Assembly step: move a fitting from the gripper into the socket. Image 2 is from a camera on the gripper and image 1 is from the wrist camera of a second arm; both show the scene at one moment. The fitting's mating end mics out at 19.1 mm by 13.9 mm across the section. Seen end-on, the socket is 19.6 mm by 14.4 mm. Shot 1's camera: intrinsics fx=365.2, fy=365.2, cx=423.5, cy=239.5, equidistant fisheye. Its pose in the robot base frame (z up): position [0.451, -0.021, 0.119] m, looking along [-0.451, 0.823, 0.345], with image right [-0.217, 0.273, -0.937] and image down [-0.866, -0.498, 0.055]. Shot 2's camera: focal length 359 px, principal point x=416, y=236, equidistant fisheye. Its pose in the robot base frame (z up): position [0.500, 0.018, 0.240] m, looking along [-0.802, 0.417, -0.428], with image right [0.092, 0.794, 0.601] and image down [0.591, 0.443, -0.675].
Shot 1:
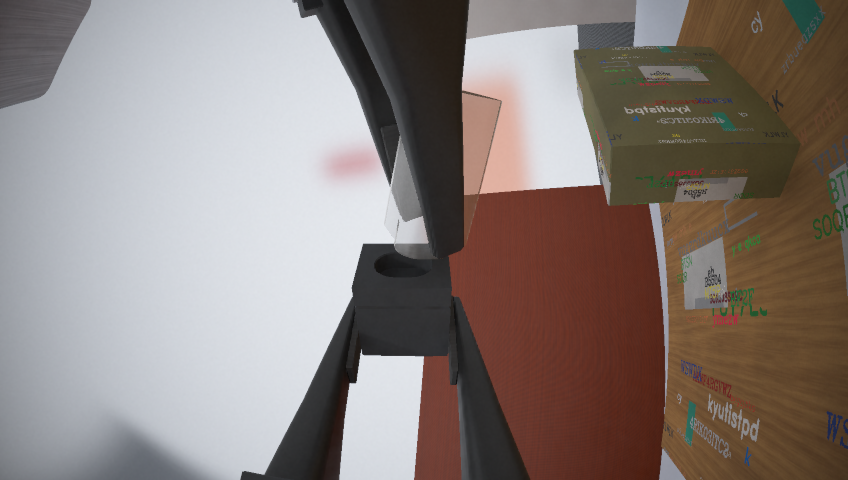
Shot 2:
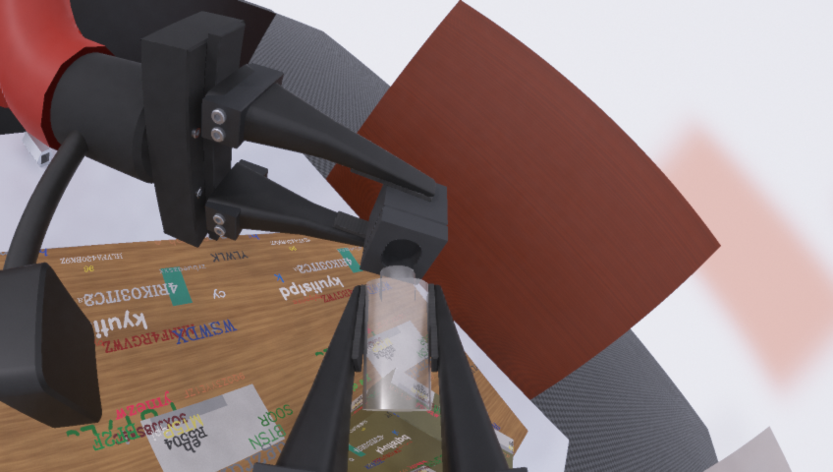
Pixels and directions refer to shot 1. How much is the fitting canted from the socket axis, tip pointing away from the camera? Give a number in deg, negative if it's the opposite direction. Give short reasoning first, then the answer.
If it were straight, the fitting would be seen about 57° from end-on
It's seen about 66° from end-on
Its rear end leans 66 - 57 = 9° farther from the camera, so its tip points closer to the camera
Final answer: -9

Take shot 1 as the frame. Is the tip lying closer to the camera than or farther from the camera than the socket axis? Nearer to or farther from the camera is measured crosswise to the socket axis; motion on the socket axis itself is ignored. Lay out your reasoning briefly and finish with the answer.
Shot 1: tip at x=420, y=250, socket at x=403, y=264
Shot 2: tip at x=397, y=274, socket at x=401, y=256
Let g be the gap along the axis, d the offset away from shot 1's camera, and s the offset to the right in shot 1
s ≈ 6.1 mm
In shot 1 it looks 4.4 mm out along the axis: 0.82 g + 0.57 d - 0.02 s = 4.4
In shot 2 it looks -0.6 mm across the axis (right is positive): 0.97 d - 0.24 s = -0.6
Solving: g = 4.9 mm, d = 0.9 mm
Final answer: Farther

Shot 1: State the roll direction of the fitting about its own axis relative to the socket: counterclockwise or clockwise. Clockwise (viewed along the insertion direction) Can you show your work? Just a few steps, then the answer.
Across its tip, its midline runs from x=396, y=250 to x=444, y=250
Matched to the socket, that would run from x=394, y=245 to x=446, y=254
So it's rolled about 21° counterclockwise
Final answer: Counterclockwise

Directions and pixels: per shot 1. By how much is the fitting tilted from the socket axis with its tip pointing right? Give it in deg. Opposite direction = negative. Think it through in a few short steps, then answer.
Tip at x=420, y=250
10 mm back along its center line: x=426, y=223
If it were straight, that would be at x=420, y=224
The difference has a component of 6.3 px right
At about 3.07 px/mm, that's 6.3 / 3.07 = 2.1 mm
Its rear end leans asin(2.1 / 10) = 12° that way, so its tip points left
Final answer: -12
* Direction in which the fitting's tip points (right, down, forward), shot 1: [-0.20, 0.90, 0.38]
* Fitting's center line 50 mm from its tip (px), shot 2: x=397, y=400
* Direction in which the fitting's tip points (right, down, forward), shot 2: [-0.01, -0.87, 0.49]
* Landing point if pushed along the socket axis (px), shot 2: x=398, y=265
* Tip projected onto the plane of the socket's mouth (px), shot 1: x=421, y=262

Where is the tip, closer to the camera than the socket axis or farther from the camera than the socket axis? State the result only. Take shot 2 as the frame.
Farther

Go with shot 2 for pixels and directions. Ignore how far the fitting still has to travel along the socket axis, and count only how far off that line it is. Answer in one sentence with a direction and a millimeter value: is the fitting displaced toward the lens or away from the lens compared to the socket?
It is displaced 6.2 mm away from the lens.

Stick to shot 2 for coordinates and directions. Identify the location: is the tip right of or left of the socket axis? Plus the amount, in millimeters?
Left, 0.6 mm

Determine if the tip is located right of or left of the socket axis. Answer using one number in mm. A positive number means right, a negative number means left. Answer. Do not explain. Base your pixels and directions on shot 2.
-0.6
